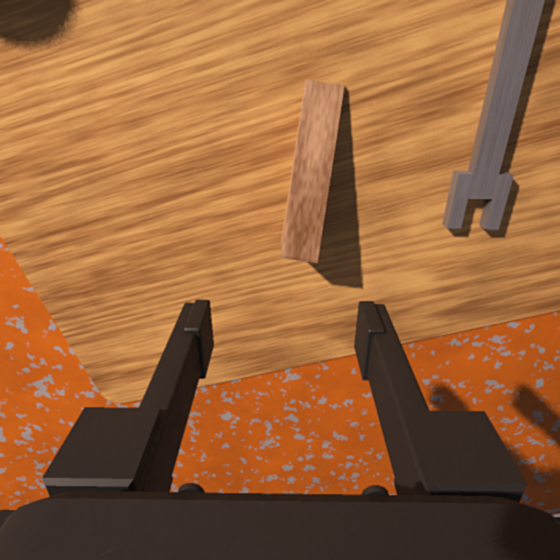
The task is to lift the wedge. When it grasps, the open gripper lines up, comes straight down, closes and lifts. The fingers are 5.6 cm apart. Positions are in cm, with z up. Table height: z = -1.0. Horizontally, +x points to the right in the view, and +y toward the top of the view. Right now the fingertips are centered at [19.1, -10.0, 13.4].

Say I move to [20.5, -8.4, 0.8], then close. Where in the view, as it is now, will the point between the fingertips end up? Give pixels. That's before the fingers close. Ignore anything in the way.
[306, 195]

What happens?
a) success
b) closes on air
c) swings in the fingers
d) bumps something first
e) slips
a

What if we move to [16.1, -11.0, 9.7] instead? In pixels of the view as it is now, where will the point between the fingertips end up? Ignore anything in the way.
[222, 298]

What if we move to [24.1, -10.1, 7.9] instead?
[381, 266]

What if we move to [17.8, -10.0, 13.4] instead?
[249, 323]

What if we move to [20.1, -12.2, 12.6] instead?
[306, 356]
